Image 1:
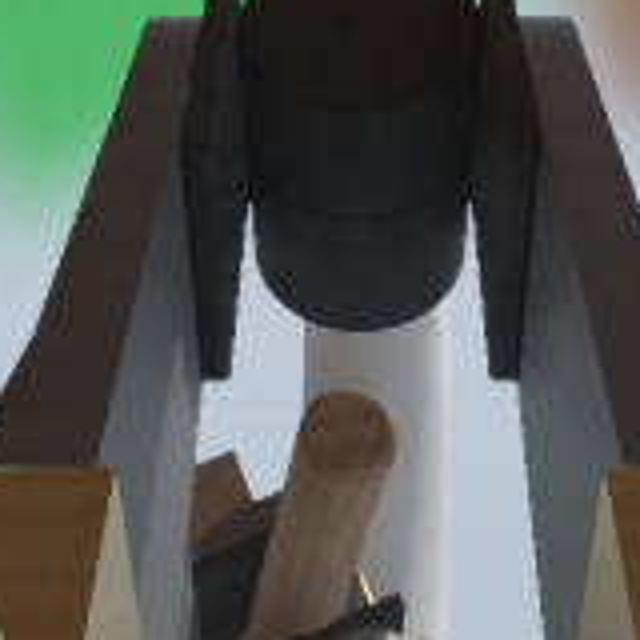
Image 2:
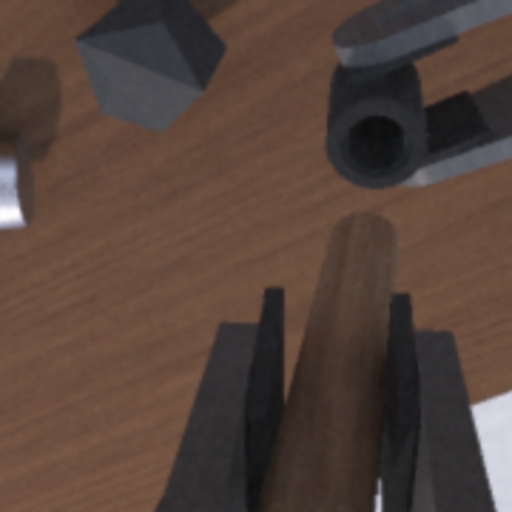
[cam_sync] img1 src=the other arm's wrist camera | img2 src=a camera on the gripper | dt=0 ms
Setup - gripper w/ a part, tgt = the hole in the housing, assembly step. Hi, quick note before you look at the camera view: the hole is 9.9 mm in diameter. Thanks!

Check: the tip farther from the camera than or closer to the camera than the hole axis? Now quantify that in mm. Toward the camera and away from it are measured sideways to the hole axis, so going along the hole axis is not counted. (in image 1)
Farther, 1.7 mm

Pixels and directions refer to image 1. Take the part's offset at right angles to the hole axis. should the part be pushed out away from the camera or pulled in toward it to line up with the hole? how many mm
pulled in toward the camera, 1.7 mm

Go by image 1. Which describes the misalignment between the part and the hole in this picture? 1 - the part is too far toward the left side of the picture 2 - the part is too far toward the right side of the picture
1

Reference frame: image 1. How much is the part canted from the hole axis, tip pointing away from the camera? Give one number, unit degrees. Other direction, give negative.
-1
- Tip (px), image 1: [349, 431]
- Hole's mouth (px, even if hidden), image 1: [359, 244]
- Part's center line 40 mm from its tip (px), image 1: [294, 615]
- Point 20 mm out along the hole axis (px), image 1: [359, 386]
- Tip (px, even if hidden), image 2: [365, 242]
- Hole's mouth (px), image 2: [376, 145]
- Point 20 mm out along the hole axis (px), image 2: [378, 206]
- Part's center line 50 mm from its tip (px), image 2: [323, 473]
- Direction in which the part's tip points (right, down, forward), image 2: [0.11, -0.43, 0.90]
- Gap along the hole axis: 30.2 mm
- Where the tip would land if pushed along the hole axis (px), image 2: [364, 144]
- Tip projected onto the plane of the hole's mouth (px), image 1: [347, 226]
